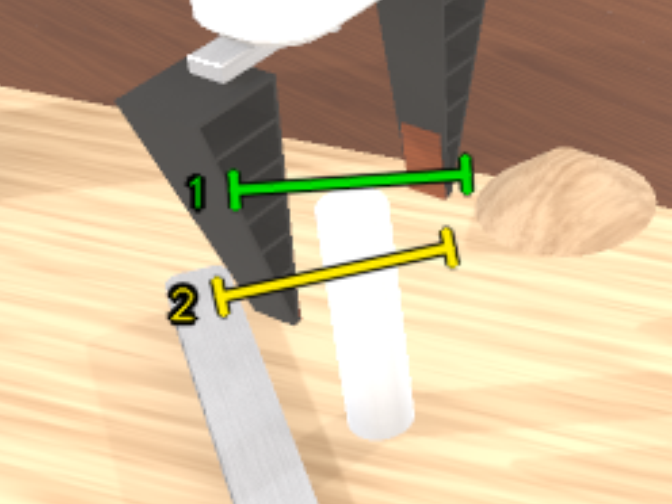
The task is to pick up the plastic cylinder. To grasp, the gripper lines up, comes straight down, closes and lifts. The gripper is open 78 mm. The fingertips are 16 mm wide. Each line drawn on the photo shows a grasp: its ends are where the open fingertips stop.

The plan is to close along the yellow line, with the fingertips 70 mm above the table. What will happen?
It's held firmly, and lifts cleanly.
